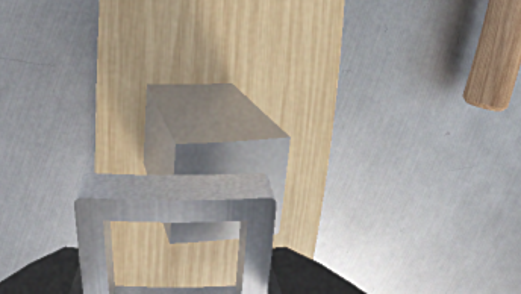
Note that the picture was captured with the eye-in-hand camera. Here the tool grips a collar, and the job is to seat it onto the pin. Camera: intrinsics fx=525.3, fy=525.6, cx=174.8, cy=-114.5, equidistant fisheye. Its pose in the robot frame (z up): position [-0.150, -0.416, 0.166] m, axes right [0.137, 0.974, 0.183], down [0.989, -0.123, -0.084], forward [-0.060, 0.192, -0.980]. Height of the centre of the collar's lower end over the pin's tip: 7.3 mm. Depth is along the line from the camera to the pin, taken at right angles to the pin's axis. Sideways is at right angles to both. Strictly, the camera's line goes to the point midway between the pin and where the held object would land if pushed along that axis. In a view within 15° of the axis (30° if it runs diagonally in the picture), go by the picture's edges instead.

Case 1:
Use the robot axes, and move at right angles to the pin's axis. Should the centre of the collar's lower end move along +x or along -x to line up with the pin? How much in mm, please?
-x, 5 mm
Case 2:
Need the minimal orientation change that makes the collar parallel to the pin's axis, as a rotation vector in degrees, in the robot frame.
[-11, -3, 0]
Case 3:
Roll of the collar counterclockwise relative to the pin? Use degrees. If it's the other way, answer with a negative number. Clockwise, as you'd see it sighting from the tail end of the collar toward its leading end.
3
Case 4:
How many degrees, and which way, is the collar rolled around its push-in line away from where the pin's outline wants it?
3° counterclockwise.
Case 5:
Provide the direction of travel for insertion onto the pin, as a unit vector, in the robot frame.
[0.00, 0.00, -1.00]
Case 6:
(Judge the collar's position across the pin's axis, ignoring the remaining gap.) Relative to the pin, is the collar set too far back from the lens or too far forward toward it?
Too far back from the lens, 2 mm.
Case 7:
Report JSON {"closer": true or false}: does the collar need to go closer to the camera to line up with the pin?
{"closer": true}
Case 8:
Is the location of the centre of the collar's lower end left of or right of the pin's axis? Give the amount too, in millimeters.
left, 15 mm
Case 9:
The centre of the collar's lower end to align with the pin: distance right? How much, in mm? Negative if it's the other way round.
15
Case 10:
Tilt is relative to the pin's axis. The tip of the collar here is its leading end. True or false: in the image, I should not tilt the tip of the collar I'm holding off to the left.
False
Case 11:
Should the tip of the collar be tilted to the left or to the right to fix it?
The tip should be tilted to the left.
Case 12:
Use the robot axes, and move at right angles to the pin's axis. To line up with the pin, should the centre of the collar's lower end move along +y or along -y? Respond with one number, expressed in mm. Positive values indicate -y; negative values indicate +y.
-14
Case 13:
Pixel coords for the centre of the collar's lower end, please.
[175, 244]
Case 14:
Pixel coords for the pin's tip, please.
[230, 192]
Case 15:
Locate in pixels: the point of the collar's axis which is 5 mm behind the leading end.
[175, 259]
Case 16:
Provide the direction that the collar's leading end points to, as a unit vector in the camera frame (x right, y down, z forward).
[0.00, 0.00, 1.00]
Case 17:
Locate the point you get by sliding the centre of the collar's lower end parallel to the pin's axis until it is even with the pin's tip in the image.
[169, 226]
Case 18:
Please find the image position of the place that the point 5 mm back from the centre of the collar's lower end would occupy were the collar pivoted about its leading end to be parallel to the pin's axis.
[180, 257]
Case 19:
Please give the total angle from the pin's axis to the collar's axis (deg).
12°
